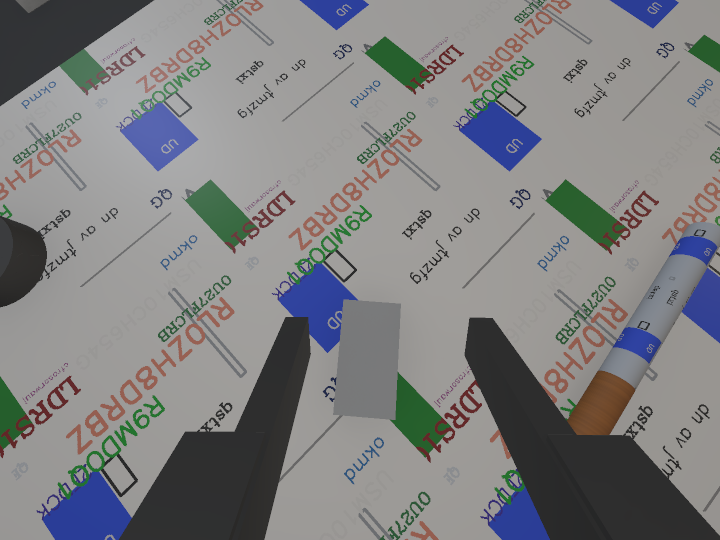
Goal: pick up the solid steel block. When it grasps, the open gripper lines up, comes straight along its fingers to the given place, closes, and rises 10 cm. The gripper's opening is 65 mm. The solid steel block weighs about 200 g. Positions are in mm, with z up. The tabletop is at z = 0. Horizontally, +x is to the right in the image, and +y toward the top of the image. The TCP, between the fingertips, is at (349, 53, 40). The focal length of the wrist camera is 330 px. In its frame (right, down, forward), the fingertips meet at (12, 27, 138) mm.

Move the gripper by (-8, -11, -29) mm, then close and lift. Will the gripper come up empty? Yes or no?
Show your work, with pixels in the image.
Open fingertips: (302, 358) and (433, 359)
Their height above the table: 11 mm
Way in: clear.
The fingers overlap it by 14 mm from their tips.
Width at the pads: 29 mm
Once gripped, the pads press on it head-on.
Weight: about 200 g
Center of mass: (368, 356)
The pads can hold that.
Answer: No

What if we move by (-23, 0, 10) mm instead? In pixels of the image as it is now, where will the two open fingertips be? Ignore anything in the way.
(247, 332) and (413, 333)

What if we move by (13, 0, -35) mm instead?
(345, 336) and (470, 337)

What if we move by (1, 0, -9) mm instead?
(315, 334) and (461, 335)

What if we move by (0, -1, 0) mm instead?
(310, 335) and (465, 335)

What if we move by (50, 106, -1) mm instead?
(418, 117) and (549, 116)

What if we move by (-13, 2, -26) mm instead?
(293, 332) and (424, 333)
